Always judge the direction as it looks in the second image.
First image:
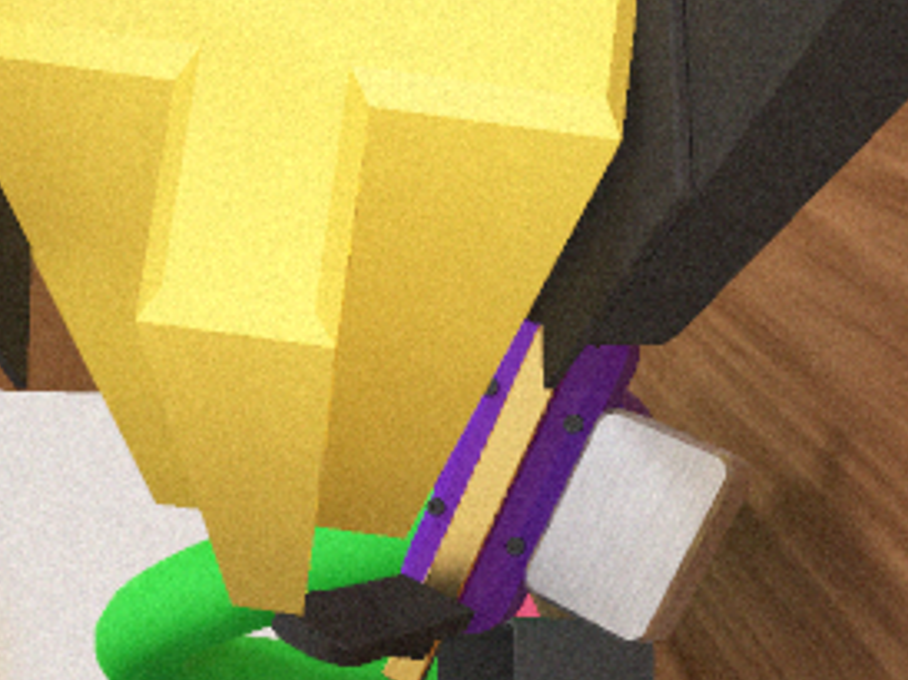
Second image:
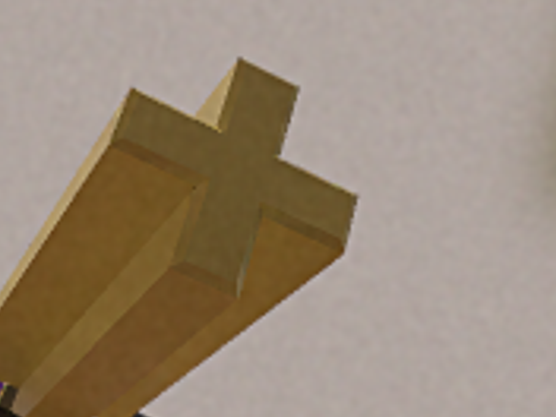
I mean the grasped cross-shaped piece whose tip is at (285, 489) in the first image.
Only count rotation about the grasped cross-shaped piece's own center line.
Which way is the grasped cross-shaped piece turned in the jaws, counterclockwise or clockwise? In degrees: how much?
counterclockwise, 8.1 degrees

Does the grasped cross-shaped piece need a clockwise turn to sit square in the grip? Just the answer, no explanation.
yes
